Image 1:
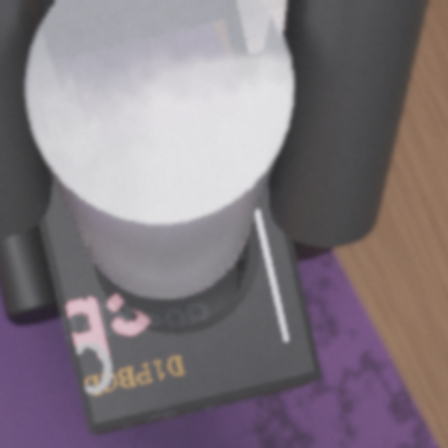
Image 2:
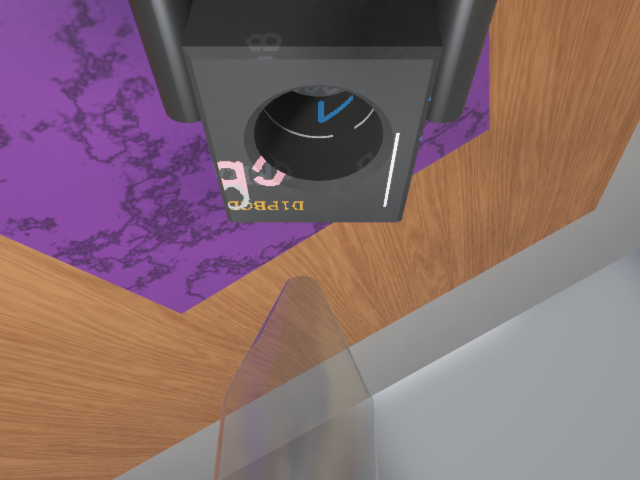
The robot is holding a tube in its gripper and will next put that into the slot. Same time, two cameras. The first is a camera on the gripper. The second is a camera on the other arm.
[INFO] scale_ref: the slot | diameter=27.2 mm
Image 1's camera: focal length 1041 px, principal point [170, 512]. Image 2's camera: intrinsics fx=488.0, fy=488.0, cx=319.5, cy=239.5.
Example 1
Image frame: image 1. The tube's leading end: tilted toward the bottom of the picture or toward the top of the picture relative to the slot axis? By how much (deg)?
0 degrees
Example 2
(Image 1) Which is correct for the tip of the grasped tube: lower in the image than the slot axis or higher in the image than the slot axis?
Lower
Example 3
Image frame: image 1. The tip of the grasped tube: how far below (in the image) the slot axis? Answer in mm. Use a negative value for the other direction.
4
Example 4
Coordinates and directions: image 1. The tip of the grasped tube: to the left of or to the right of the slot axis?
Left
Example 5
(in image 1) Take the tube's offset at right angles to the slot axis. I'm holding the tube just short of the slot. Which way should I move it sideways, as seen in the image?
Right.
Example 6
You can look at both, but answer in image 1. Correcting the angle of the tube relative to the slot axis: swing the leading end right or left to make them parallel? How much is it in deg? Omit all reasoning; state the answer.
0 degrees
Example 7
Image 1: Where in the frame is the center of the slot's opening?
[176, 249]
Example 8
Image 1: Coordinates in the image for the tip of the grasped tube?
[165, 241]
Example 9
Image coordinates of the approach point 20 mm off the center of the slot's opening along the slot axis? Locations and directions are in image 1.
[177, 226]
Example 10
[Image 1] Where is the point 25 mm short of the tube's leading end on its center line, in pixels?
[164, 204]
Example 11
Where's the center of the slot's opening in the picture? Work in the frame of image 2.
[318, 145]
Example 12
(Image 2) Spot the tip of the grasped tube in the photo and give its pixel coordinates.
[302, 284]
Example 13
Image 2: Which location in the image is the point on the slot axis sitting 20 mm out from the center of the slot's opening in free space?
[318, 223]
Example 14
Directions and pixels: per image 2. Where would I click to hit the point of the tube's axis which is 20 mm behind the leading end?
[298, 395]
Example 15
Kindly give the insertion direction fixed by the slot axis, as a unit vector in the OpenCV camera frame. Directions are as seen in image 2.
[0.00, -0.83, 0.55]
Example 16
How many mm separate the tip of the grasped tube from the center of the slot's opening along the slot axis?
31 mm
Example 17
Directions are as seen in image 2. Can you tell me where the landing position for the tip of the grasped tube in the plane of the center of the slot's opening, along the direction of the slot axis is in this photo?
[305, 158]
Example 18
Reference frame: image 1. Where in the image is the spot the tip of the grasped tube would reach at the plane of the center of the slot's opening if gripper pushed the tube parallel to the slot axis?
[165, 274]
